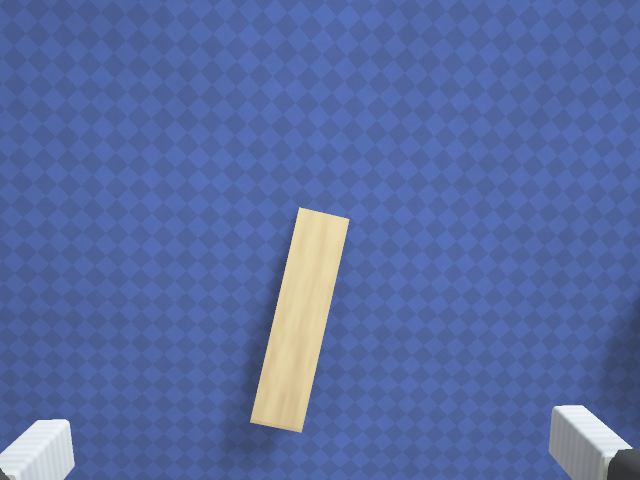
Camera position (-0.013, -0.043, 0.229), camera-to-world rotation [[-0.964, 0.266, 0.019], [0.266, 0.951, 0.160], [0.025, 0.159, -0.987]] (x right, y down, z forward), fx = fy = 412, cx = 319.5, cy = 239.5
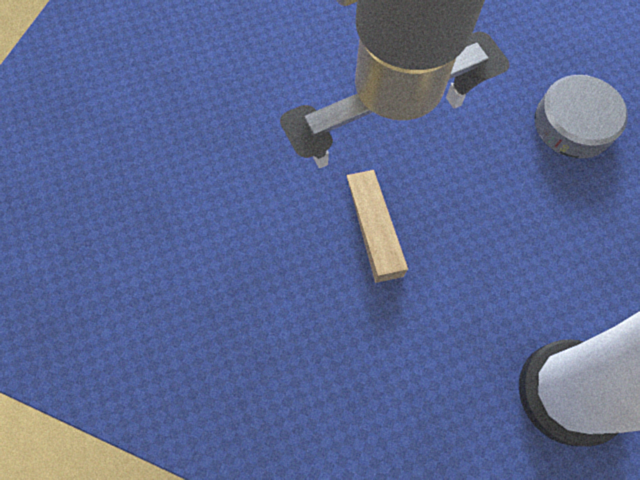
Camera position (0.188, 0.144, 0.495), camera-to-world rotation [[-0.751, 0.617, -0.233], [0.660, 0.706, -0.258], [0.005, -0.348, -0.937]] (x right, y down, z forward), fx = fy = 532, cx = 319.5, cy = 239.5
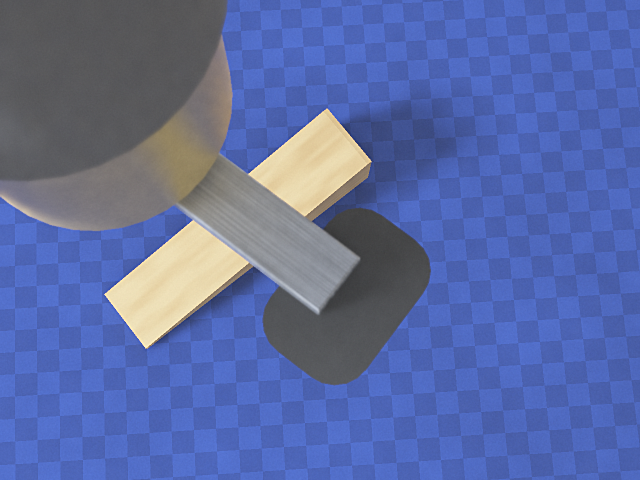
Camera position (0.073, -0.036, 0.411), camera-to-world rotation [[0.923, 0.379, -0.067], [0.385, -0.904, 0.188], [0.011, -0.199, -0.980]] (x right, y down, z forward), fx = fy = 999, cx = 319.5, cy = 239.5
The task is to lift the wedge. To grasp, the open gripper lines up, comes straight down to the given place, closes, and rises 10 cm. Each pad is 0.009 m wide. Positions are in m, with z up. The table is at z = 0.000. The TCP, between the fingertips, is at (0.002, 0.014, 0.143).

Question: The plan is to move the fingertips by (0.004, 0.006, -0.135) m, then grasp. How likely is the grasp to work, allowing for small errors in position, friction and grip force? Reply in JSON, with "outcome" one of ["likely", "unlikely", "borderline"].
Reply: {"outcome": "borderline"}

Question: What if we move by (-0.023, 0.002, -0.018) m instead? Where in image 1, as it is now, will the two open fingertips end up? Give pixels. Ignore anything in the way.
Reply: (196, 383) and (596, 373)
